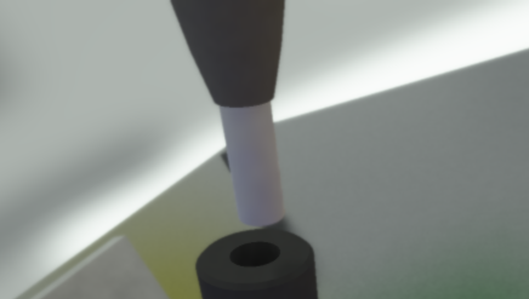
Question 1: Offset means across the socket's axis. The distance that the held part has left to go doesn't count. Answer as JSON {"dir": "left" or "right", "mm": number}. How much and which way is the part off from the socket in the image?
{"dir": "right", "mm": 1.0}
